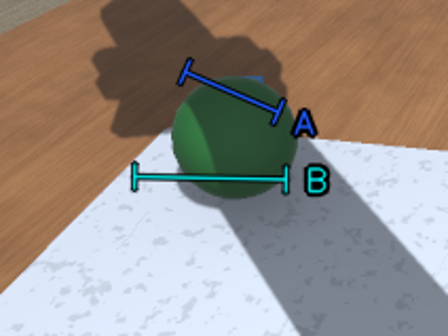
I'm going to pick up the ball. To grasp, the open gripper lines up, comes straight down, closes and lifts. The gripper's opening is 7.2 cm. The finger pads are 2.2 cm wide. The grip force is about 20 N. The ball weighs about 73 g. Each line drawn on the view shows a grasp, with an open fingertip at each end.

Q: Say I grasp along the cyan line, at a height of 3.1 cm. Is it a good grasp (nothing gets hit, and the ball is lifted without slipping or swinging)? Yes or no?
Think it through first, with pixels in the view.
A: Open fingertips: (134, 176) and (286, 179)
Way in: clear.
The fingers overlap it by 1.8 cm from their tips.
They only catch its edge, so the first finger pushes it aside.
Answer: No
